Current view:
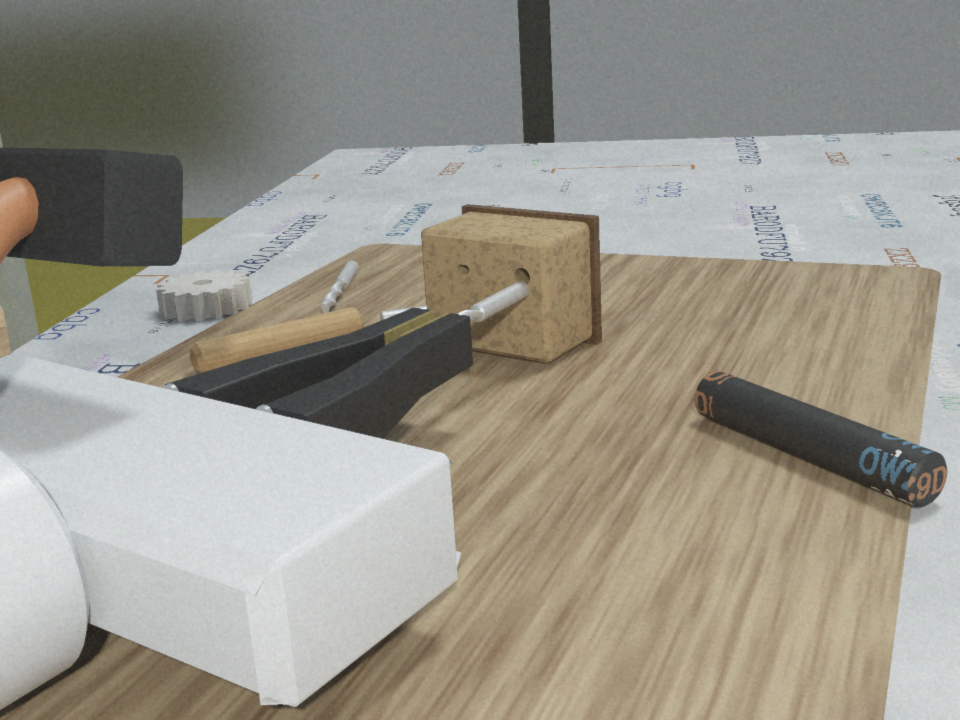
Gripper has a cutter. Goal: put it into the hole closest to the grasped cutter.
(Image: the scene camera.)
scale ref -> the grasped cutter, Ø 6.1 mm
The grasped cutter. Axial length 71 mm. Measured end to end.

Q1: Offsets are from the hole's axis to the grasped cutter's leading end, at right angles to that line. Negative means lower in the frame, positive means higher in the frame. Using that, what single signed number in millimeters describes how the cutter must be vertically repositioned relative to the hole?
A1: +4 mm
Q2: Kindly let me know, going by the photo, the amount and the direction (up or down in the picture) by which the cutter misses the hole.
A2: Down, 4 mm
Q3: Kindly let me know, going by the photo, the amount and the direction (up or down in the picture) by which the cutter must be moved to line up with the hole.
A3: Up, 4 mm
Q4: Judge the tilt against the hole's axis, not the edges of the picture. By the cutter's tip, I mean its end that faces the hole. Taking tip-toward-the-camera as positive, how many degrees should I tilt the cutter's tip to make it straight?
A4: 2.7 degrees
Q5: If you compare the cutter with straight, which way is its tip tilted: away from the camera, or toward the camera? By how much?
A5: Away from the camera, 2.7 degrees
